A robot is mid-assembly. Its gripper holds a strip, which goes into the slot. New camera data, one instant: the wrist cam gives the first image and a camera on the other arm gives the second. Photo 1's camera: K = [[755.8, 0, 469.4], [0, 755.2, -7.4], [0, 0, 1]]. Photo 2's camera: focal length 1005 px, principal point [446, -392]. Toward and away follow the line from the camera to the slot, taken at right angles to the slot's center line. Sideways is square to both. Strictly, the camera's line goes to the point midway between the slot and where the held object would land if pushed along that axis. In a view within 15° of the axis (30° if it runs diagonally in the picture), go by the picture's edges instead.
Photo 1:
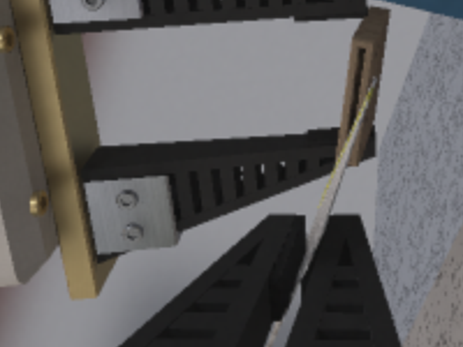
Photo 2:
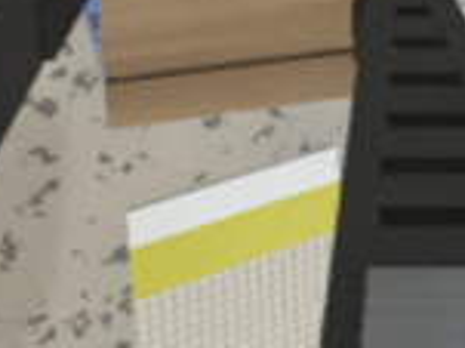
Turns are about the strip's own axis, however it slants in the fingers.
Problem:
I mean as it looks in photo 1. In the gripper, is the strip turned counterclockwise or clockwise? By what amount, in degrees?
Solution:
Clockwise, 24.2 deg
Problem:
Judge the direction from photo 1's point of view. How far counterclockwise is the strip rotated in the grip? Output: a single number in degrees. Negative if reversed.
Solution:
-24.2
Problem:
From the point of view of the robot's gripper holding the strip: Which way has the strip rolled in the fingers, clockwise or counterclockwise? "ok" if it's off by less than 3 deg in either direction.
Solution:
Clockwise
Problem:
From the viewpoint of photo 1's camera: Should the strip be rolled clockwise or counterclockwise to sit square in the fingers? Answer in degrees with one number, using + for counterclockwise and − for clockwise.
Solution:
24.2
